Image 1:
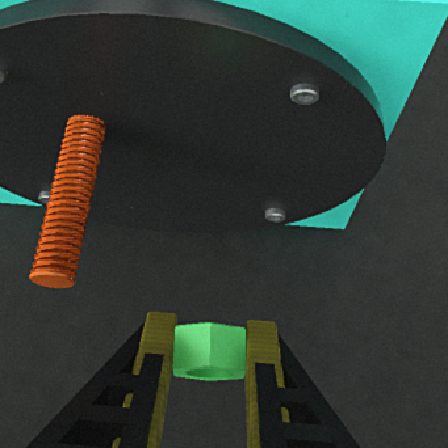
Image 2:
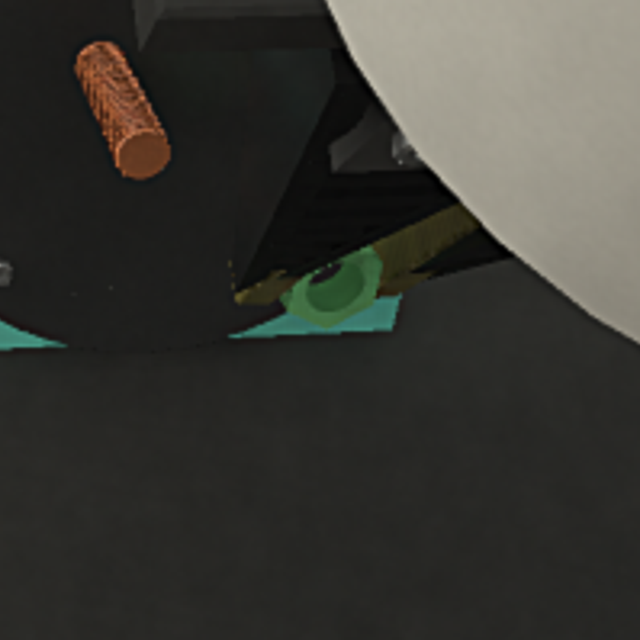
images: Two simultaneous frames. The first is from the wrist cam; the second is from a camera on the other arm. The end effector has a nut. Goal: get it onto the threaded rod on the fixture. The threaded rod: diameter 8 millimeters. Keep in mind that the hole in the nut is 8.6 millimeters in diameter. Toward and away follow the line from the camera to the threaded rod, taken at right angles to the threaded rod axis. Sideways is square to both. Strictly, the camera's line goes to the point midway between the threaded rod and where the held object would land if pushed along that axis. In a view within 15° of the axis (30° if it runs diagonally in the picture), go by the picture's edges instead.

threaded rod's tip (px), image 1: [51, 281]
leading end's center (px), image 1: [210, 331]
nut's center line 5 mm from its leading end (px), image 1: [209, 362]
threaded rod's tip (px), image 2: [143, 155]
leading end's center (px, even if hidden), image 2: [317, 260]
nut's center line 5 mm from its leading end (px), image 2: [330, 280]
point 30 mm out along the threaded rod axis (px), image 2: [201, 278]
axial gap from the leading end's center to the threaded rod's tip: 2 mm
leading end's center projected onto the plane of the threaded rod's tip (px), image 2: [313, 254]
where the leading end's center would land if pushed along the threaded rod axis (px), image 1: [210, 321]
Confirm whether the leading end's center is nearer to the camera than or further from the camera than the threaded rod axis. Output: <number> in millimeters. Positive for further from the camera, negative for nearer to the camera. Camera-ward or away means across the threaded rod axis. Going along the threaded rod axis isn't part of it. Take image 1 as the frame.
+14
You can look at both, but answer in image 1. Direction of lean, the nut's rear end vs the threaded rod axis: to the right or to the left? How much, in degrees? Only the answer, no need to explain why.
right, 3°
